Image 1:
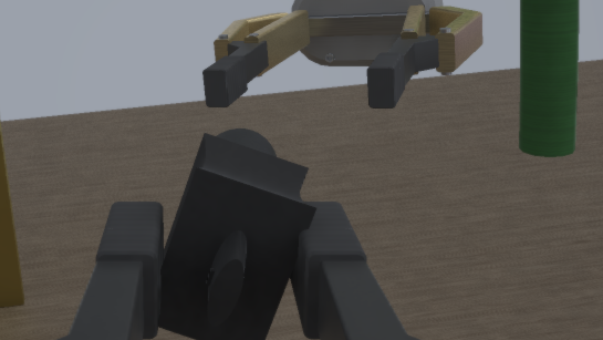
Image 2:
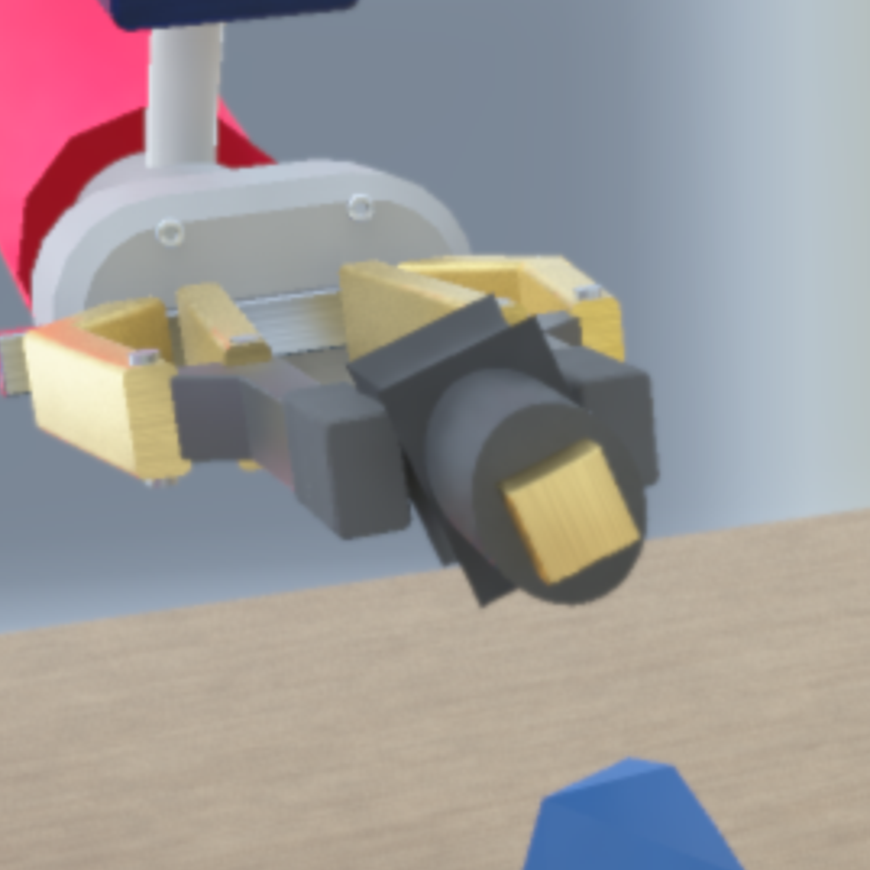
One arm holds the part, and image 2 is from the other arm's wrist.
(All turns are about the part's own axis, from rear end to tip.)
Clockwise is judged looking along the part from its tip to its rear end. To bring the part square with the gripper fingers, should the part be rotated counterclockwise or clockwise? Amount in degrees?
clockwise, 18 degrees
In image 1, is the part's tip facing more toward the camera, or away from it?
away
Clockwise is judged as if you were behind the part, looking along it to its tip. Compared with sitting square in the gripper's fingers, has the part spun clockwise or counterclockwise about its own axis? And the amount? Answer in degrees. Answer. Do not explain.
clockwise, 18 degrees
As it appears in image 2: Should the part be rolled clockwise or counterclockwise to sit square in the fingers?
clockwise
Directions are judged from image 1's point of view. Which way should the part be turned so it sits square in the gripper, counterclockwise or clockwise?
counterclockwise
